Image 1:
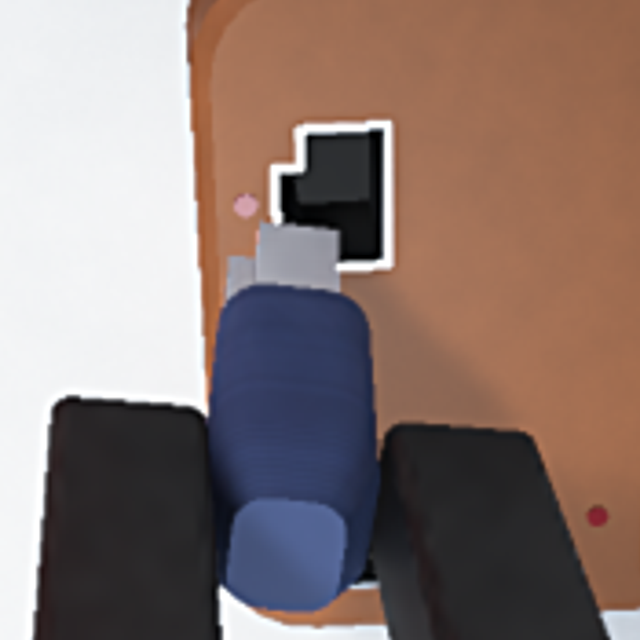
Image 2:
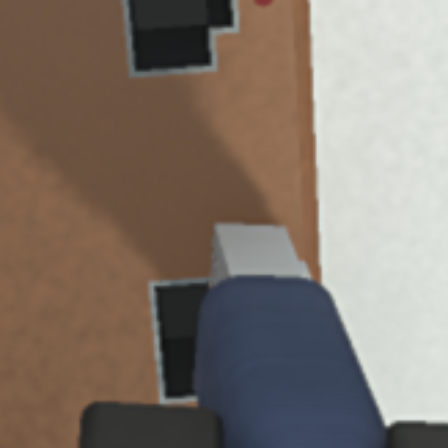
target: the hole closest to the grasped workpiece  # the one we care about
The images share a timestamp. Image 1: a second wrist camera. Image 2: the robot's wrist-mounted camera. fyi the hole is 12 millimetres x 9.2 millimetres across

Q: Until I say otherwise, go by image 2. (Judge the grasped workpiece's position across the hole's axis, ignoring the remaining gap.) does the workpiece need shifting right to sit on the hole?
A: no
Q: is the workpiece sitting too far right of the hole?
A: yes
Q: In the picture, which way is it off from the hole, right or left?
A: right
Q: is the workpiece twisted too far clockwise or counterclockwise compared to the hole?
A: clockwise
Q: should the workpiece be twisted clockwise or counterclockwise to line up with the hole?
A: counterclockwise
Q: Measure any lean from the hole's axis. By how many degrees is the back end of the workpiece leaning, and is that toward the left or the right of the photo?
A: 4°, toward the right.
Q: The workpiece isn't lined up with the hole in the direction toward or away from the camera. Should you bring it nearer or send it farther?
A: Farther
